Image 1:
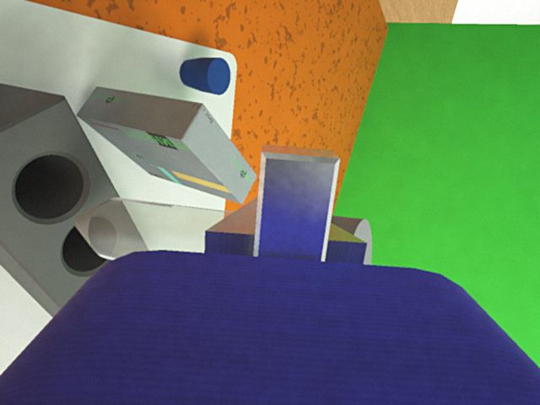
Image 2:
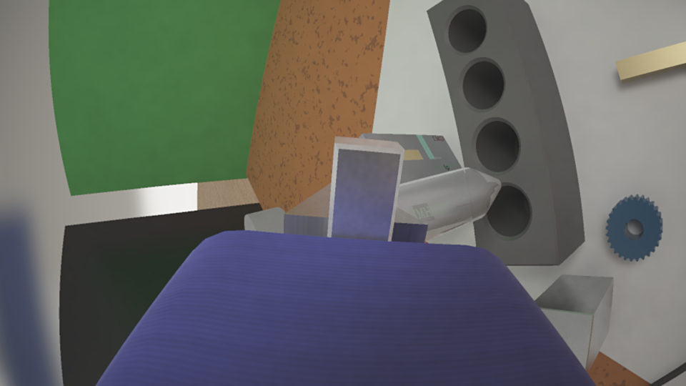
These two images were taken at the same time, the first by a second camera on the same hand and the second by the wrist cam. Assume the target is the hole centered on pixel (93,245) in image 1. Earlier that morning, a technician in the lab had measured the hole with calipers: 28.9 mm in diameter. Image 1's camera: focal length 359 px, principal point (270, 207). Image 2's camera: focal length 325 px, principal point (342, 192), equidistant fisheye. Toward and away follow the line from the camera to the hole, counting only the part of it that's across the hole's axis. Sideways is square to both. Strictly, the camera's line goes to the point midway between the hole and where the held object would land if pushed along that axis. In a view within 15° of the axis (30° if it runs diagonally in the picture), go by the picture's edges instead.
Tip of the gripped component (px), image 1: (81, 221)
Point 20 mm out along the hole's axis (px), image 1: (118, 258)
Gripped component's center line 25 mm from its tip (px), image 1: (119, 228)
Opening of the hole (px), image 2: (495, 146)
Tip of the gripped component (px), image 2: (496, 184)
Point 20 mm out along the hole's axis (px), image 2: (476, 146)
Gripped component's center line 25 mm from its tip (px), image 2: (467, 194)
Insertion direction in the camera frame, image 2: [0.83, -0.10, 0.55]
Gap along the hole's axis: 8.4 mm
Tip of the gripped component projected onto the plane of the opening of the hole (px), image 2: (503, 183)
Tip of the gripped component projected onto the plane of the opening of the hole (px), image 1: (70, 216)
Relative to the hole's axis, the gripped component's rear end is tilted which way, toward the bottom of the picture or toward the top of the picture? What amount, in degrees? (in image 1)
9° up
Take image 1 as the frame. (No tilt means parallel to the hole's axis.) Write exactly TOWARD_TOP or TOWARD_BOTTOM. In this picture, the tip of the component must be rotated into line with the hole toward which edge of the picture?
TOWARD_TOP
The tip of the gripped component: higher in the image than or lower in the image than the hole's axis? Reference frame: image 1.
Higher
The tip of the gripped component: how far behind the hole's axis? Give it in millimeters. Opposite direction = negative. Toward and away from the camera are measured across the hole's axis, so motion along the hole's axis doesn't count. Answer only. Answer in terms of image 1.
-19.7
